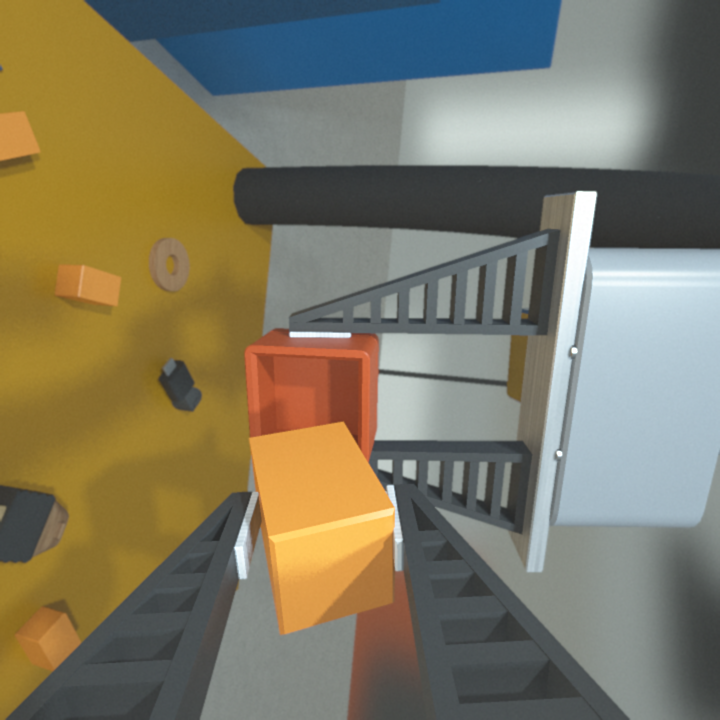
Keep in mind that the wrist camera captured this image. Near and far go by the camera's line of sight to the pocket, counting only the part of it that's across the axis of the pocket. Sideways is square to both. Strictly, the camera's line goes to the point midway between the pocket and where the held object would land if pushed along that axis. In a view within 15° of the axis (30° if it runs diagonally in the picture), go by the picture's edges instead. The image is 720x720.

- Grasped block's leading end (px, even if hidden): (300, 468)
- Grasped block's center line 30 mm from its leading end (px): (327, 545)
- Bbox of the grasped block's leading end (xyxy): [252, 423, 342, 512]
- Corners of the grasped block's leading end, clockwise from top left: (252, 438), (339, 423), (342, 494), (261, 512)
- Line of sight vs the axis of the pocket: 27°
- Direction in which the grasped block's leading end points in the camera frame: [-0.30, -0.34, 0.89]
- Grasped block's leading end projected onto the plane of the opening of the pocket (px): (316, 437)
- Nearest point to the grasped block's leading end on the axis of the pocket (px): (288, 436)
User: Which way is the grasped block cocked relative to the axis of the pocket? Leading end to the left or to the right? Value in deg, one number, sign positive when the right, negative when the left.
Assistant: -25
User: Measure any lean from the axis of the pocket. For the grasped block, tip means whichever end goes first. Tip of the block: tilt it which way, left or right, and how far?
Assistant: 25° to the right
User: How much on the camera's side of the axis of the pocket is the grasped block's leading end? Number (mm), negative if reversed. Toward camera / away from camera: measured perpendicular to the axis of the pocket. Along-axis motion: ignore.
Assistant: -6.6
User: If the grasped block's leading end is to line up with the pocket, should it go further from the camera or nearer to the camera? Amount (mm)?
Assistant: Nearer, 6.6 mm
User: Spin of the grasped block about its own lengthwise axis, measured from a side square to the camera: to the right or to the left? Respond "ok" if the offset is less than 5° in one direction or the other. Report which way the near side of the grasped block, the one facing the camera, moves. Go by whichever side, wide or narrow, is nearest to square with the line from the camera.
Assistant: Right
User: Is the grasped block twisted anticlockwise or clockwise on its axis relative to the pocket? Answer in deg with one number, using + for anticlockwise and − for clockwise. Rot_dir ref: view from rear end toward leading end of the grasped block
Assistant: 2
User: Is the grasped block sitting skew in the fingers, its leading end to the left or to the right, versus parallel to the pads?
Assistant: Left
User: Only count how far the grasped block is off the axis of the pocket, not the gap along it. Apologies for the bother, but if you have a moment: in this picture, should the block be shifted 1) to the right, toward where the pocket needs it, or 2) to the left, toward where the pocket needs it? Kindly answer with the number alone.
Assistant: 2
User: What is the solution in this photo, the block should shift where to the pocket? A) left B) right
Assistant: A
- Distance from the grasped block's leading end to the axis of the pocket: 9.6 mm
